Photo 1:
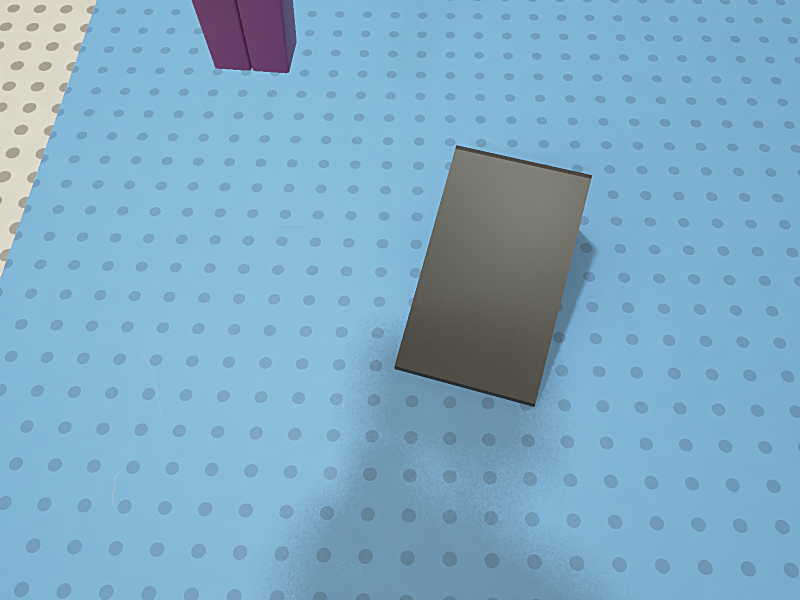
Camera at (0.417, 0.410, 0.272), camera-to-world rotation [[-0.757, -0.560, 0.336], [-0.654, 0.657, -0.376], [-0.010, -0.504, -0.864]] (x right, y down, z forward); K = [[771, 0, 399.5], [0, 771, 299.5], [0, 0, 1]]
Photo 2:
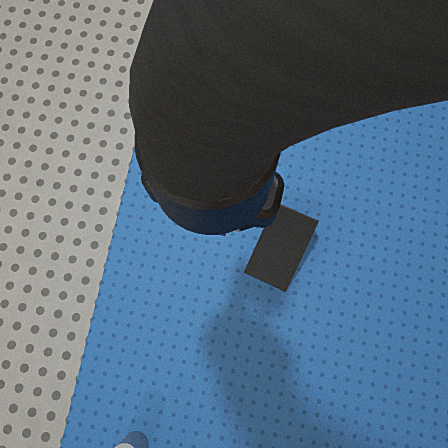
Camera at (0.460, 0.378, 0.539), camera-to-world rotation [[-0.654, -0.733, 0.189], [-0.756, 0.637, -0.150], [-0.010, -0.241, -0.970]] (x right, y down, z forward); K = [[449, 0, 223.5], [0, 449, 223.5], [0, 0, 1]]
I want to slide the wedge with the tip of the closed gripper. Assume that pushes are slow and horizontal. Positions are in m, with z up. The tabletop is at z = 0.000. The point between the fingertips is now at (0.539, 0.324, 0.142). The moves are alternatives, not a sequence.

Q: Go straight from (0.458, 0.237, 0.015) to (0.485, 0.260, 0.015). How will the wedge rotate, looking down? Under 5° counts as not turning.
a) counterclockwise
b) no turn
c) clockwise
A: c

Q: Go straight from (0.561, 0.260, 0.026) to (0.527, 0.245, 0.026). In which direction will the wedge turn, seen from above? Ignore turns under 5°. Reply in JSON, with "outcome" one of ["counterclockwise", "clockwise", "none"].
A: {"outcome": "clockwise"}

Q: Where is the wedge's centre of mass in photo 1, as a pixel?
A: (499, 254)

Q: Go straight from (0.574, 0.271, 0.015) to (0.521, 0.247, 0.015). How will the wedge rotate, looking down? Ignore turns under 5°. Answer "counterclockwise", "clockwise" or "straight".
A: clockwise

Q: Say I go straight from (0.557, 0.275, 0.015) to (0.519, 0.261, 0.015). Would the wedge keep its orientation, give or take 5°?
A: Yes.

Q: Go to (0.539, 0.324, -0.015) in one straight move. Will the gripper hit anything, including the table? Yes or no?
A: Yes

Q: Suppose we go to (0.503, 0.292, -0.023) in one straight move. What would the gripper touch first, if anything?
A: The wedge
